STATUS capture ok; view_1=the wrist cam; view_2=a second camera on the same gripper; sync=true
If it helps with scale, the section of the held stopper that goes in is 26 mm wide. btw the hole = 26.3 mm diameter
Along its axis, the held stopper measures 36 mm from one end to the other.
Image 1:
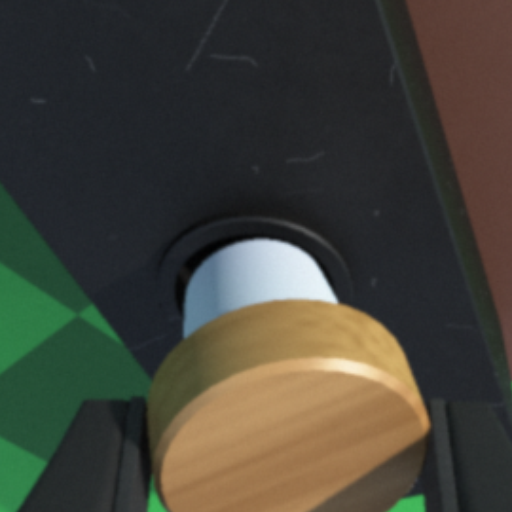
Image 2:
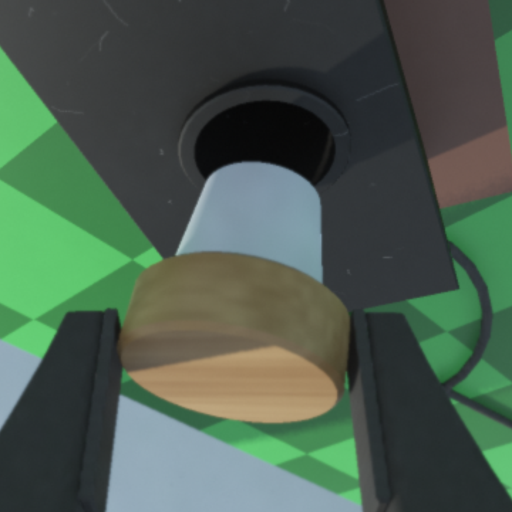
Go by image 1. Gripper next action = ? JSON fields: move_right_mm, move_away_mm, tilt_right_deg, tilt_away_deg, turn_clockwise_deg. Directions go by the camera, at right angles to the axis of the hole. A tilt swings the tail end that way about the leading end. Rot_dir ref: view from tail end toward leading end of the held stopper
{"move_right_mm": -0.2, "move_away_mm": 5.5, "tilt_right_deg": -9, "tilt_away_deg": 7, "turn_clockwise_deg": 0}
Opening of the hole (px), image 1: [254, 297]
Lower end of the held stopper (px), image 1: [255, 299]
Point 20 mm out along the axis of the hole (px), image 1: [251, 389]
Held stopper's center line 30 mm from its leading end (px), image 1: [288, 437]
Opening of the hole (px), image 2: [264, 154]
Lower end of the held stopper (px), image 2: [261, 199]
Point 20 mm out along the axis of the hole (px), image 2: [267, 238]
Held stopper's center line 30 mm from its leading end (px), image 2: [233, 346]
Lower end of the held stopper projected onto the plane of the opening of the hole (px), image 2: [261, 175]
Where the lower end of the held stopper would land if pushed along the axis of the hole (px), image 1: [257, 271]
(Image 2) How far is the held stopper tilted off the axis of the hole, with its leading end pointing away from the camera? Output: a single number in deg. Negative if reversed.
-6
